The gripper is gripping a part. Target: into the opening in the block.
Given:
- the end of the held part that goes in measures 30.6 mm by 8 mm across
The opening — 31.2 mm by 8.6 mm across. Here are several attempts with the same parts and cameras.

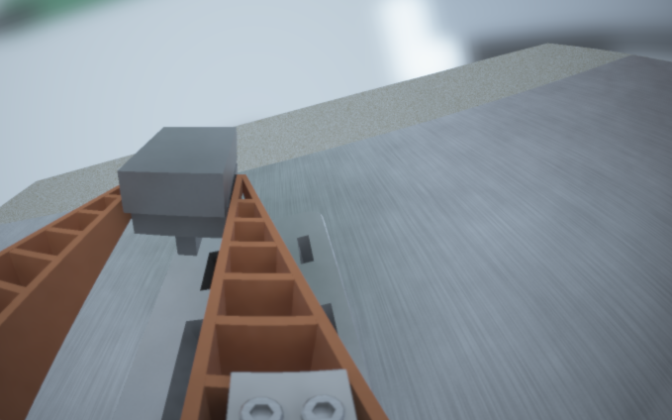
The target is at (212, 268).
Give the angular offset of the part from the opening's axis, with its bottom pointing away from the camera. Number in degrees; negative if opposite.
6.0
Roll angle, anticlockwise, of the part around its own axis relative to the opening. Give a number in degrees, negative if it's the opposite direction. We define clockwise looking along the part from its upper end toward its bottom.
0.0
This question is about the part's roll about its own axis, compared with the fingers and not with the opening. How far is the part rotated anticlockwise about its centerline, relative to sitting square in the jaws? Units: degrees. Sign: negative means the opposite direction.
0.0
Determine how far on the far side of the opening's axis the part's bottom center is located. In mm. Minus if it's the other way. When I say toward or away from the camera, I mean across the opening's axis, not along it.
-6.3

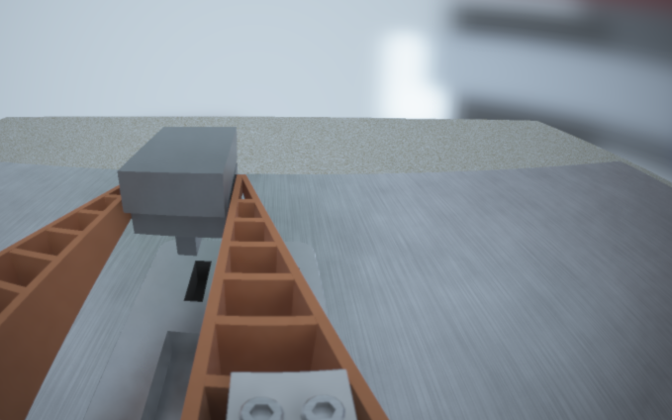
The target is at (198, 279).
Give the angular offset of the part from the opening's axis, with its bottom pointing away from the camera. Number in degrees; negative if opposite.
0.0
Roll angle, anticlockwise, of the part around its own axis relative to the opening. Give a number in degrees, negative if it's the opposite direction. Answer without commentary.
0.0
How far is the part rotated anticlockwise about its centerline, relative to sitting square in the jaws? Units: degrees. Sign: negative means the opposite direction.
0.0
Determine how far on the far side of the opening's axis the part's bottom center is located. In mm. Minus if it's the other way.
0.0

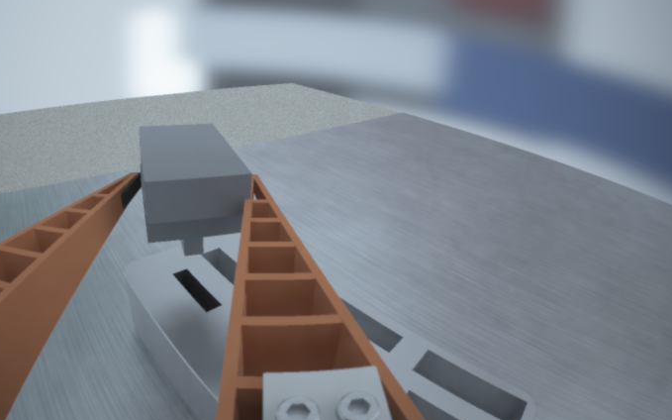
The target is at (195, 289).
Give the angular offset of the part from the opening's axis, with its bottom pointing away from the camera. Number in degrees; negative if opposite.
0.0
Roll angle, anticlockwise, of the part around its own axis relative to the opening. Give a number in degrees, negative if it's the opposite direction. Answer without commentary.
-20.1
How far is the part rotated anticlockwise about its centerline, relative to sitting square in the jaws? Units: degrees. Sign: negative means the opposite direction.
20.8
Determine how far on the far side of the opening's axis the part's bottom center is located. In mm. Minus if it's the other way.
5.1

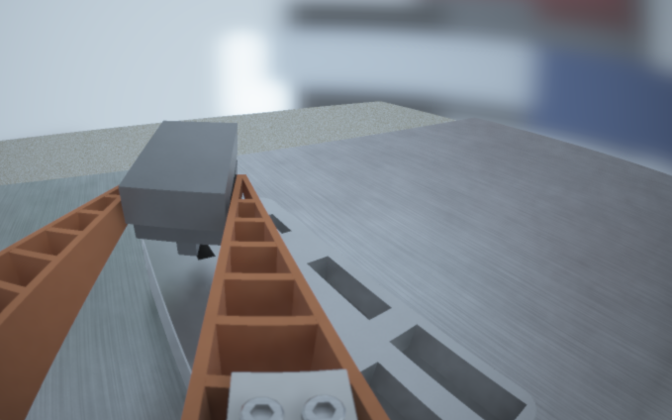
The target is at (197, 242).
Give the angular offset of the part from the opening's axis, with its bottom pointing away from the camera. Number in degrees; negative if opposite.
9.0
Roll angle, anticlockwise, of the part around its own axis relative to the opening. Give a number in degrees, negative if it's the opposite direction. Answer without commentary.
-26.5
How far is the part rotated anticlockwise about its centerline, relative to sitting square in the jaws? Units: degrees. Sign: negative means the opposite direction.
-0.1
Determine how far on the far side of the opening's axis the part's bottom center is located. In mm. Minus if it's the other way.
-14.5

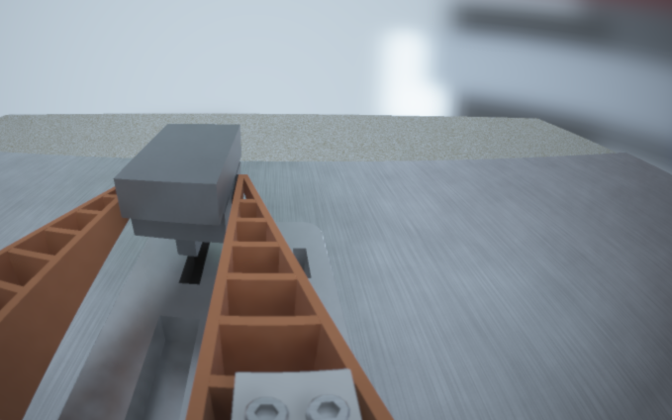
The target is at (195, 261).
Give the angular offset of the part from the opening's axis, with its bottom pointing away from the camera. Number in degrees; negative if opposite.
3.6
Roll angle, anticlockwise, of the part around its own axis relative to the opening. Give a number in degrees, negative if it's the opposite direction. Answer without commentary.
-3.8
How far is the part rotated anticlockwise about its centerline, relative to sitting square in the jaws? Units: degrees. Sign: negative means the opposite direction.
-3.8
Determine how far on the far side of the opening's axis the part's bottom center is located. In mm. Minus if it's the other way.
9.3
